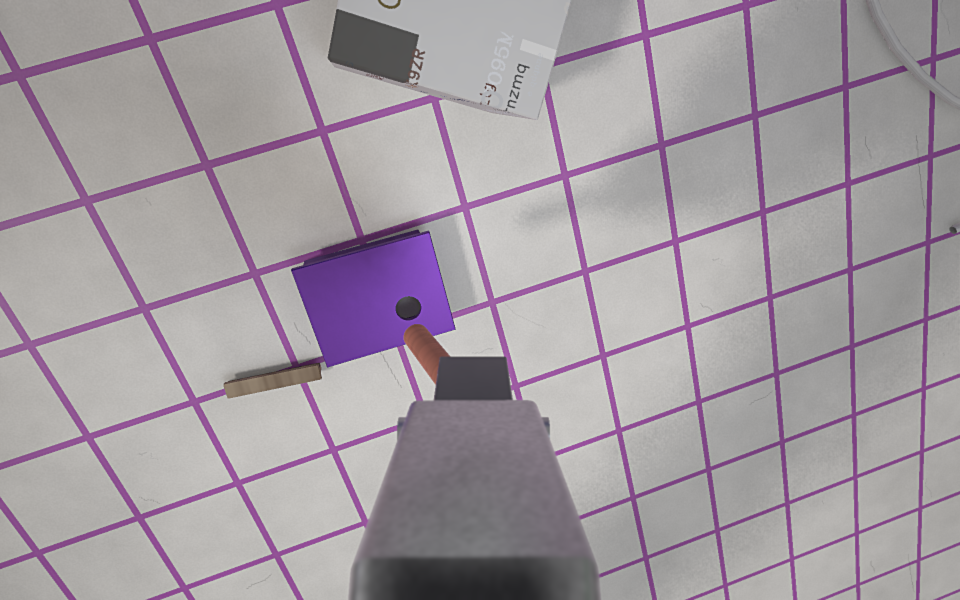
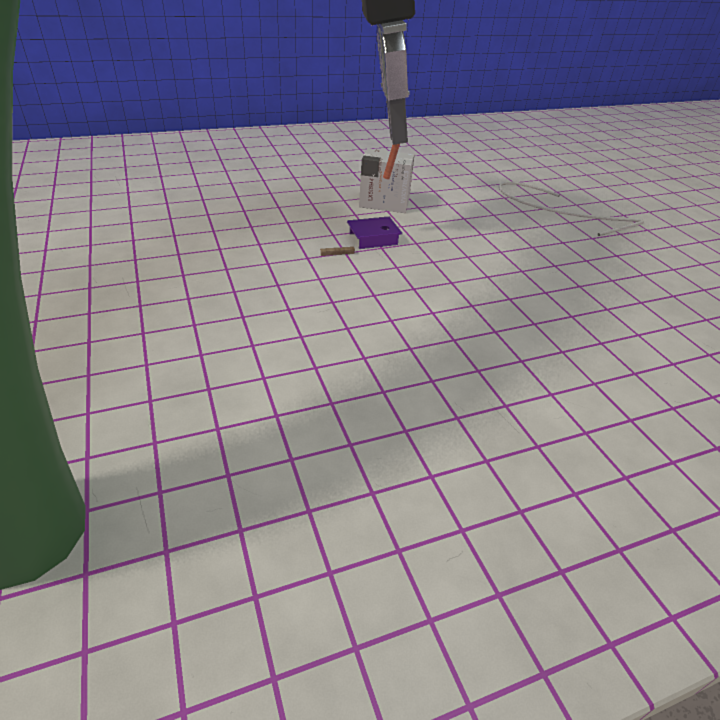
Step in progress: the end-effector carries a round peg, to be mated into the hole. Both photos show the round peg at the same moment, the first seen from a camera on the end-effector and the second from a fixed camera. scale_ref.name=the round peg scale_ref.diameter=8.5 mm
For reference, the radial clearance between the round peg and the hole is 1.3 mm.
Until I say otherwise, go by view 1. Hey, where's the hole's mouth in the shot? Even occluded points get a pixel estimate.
(408, 308)
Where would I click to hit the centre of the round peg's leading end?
(415, 335)
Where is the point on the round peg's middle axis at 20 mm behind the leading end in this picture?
(435, 360)
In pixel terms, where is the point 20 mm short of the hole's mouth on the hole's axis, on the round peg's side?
(412, 325)
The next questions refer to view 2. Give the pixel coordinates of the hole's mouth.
(385, 227)
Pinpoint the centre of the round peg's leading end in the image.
(386, 177)
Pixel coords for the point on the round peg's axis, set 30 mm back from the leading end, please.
(393, 153)
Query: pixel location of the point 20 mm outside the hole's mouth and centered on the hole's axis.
(386, 212)
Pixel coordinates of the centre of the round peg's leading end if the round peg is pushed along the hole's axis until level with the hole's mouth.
(382, 223)
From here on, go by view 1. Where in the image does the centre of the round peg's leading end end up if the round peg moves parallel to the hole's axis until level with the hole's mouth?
(402, 282)
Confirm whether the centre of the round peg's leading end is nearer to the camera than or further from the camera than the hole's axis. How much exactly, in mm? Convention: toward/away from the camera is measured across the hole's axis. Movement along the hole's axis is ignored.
Nearer, 12 mm
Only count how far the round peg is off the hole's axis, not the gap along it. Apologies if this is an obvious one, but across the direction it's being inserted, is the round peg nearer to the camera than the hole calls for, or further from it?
nearer
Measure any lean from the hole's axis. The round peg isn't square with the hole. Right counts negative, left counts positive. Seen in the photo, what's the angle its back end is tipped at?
-11°
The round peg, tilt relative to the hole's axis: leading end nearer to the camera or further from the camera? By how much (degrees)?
Nearer, 3°
